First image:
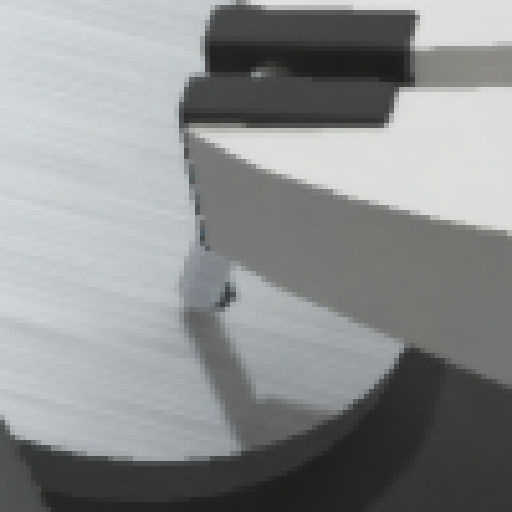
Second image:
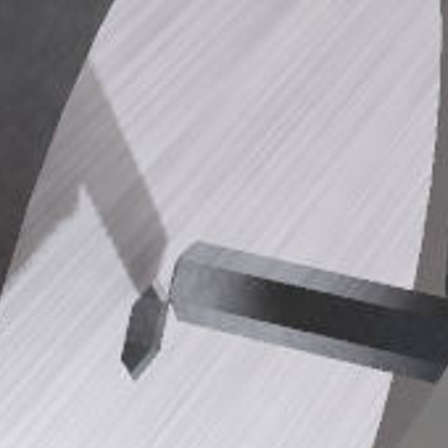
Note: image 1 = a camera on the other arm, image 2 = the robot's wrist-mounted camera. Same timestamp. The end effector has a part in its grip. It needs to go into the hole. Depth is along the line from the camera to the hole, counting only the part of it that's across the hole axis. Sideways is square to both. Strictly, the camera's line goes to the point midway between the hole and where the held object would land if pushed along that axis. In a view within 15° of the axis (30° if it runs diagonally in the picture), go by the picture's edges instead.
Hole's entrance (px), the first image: (212, 289)

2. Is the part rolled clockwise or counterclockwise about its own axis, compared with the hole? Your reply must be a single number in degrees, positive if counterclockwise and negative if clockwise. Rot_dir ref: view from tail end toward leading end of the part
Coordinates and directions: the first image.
-6

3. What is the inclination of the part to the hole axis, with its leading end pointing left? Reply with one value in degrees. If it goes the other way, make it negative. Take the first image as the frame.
-1
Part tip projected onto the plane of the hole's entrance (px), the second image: (157, 273)
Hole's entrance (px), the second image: (146, 329)
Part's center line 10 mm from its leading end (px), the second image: (363, 322)
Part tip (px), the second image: (182, 279)
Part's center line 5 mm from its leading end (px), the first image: (210, 262)
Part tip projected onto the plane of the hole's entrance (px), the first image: (194, 305)

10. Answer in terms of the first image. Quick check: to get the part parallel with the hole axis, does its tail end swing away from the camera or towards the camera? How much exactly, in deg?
1° away

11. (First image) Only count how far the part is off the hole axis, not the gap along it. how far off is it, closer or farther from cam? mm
closer, 3 mm

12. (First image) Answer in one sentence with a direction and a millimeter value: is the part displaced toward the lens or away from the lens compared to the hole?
It is displaced 3 mm toward the lens.
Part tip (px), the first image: (197, 295)
